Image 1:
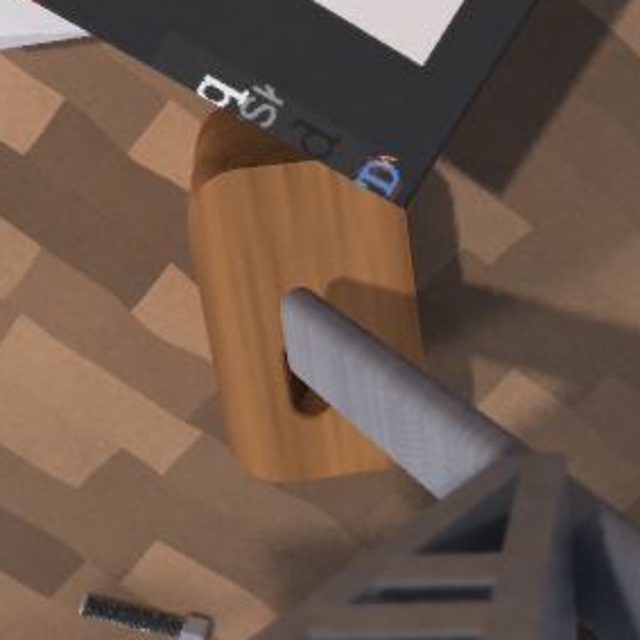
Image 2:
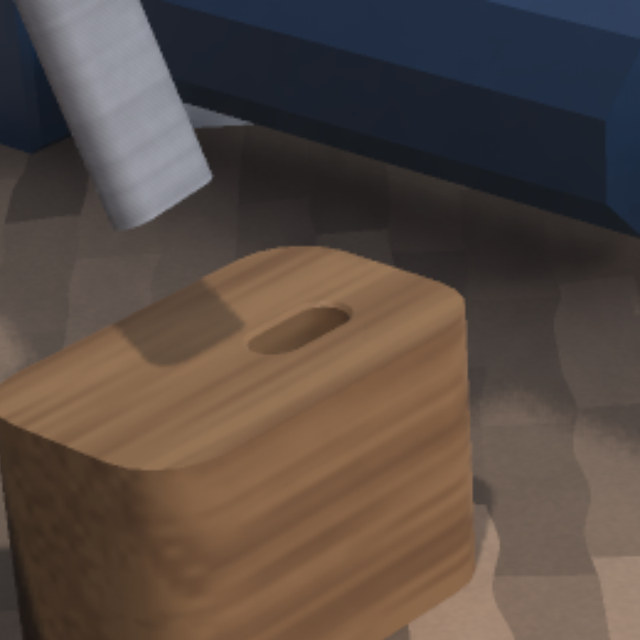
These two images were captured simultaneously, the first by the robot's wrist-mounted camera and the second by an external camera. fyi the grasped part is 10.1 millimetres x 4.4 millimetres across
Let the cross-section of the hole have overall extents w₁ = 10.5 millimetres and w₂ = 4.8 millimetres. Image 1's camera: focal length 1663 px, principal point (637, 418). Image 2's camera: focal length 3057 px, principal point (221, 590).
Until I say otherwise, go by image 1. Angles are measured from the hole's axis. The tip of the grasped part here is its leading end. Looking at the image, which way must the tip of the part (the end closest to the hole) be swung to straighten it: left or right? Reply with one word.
right
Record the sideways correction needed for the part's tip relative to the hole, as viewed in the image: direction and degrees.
Right, 17°
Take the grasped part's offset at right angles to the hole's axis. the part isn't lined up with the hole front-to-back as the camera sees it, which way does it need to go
back, away from the camera
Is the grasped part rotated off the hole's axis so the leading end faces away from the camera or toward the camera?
Away
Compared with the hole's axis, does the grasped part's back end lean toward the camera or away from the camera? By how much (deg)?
9° toward
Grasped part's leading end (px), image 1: (303, 332)
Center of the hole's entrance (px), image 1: (308, 378)
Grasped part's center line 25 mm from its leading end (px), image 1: (388, 399)
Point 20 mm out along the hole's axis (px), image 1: (312, 459)
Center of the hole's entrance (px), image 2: (298, 327)
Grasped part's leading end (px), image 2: (162, 202)
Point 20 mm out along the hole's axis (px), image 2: (282, 106)
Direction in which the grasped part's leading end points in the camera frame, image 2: [0.38, 0.86, 0.35]
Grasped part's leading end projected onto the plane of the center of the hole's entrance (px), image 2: (179, 382)
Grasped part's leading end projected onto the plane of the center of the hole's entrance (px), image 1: (301, 274)
